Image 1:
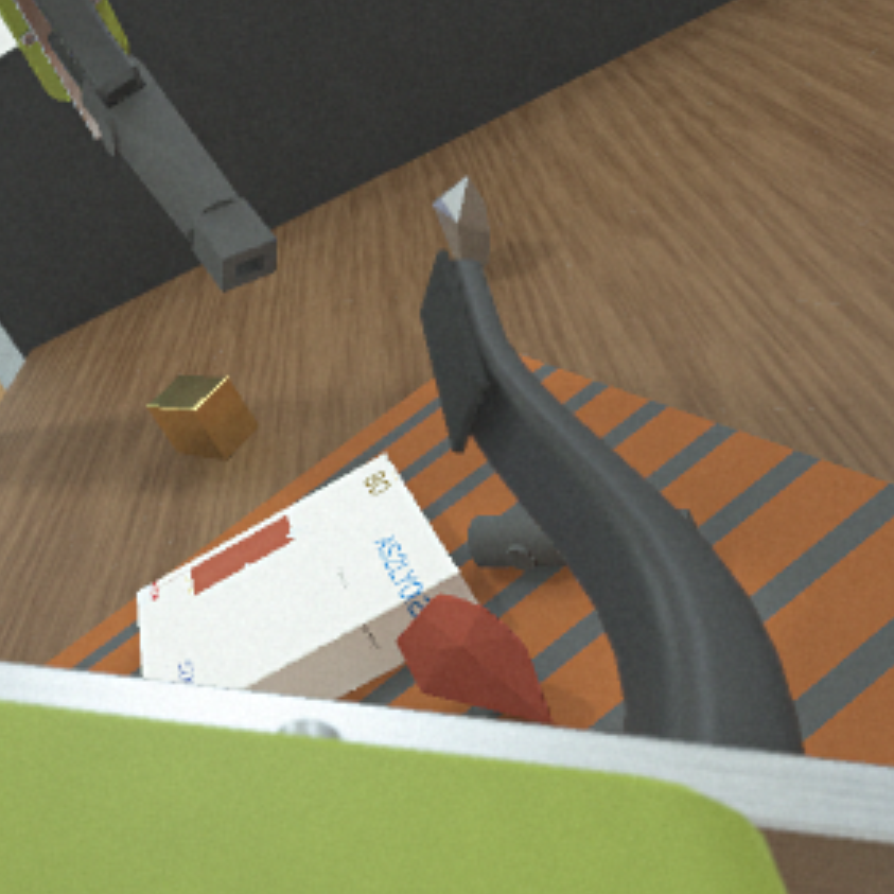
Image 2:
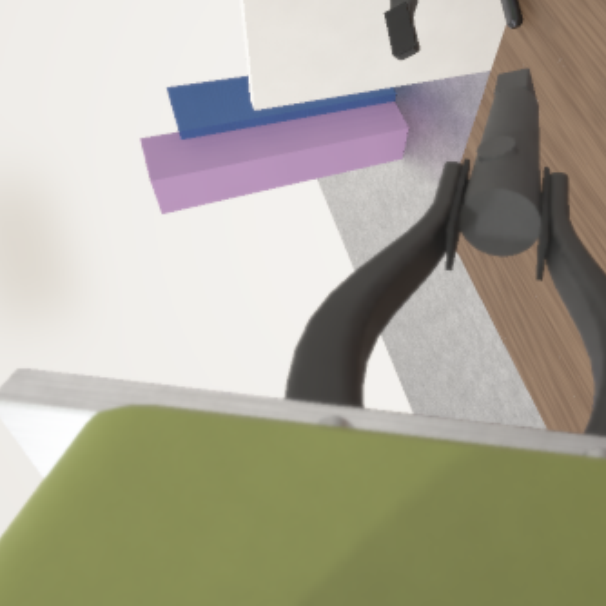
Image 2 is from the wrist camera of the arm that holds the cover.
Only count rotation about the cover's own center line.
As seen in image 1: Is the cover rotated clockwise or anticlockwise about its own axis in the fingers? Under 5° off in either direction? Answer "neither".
Clockwise
